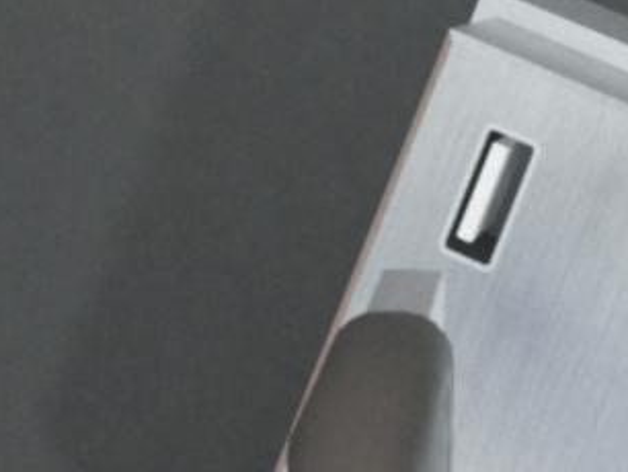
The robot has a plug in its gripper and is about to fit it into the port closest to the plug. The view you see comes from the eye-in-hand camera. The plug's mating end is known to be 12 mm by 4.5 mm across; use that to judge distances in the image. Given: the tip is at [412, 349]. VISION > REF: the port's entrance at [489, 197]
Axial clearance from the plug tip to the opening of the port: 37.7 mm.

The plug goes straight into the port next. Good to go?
Not yet. Swing the plug's back end 7.9° to the left and 6.3° toward the top of the picture, pivoting on its tip. Twist it 20.0° clockwise, as seen from its back end. Move the plug 2 mm to the left and 5 mm toward the top of the picture. Then slide it straight in.
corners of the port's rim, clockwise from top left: [489, 127], [536, 147], [488, 268], [442, 247]
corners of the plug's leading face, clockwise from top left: [382, 267], [444, 269], [441, 430], [380, 428]
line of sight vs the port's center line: 14.8°
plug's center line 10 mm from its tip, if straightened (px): [374, 386]
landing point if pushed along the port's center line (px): [511, 250]
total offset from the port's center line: 5 mm
